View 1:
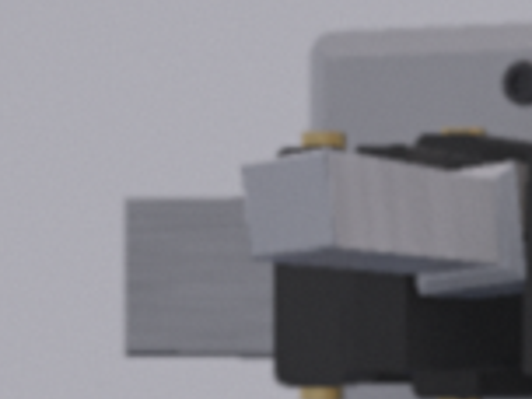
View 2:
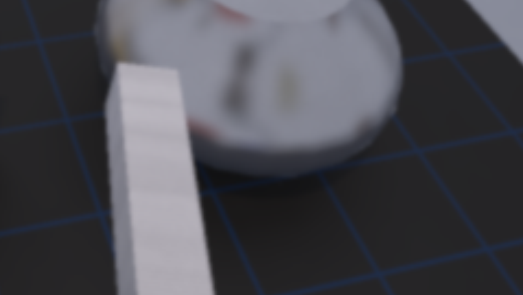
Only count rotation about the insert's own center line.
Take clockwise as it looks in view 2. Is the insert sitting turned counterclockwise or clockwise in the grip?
clockwise
